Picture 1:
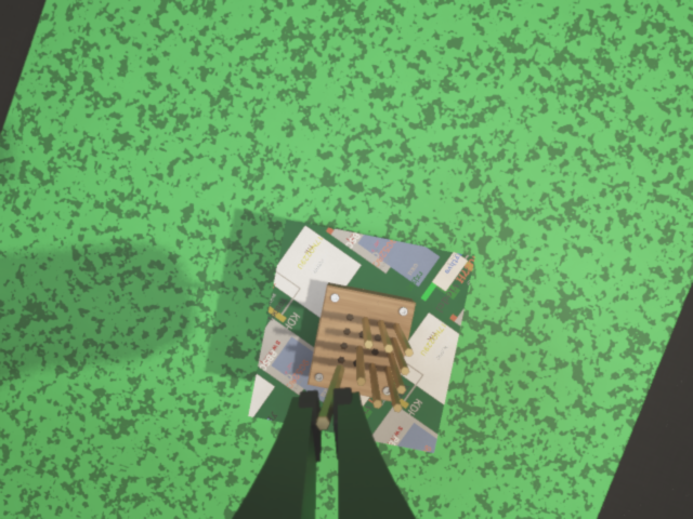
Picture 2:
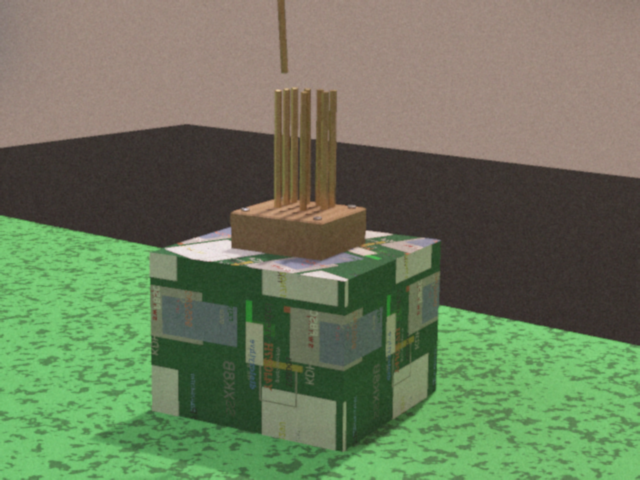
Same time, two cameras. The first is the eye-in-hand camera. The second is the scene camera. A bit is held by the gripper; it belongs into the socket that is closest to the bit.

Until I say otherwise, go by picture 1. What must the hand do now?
Swing the bit's back end 2 degrees to the right and 3 degrees toward the bottom of the picture, pivoting on its tip. Turn it 16 degrees clockwise, as seen from its back end. Move the bit 1.6 mm to the right and 1.5 mm toward the top of the picture. Then guide it straight in.
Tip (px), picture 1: (339, 369)
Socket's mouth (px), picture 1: (347, 331)
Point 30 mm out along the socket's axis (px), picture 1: (346, 343)
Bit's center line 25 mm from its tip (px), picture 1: (334, 385)
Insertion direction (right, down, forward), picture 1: [0.02, -0.04, 1.00]
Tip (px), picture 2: (284, 73)
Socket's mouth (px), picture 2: (282, 211)
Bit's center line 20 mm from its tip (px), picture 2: (282, 32)
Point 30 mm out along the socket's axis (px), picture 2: (282, 153)
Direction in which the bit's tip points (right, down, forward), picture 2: [0.05, 0.97, 0.23]
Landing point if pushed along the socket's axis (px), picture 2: (284, 212)
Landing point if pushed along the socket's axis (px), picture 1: (343, 334)

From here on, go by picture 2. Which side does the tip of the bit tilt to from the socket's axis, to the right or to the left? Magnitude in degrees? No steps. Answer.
3 degrees right

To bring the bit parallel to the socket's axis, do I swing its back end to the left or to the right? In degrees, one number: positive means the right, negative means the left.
3
